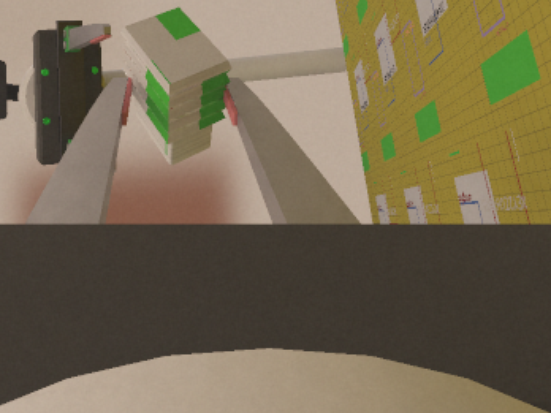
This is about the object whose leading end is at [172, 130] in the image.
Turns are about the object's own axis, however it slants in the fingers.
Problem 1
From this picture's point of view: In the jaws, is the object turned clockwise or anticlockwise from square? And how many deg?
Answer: 29.2° anticlockwise
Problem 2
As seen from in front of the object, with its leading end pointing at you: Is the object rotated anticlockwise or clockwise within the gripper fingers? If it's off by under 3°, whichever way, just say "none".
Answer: clockwise
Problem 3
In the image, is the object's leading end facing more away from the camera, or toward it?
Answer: away
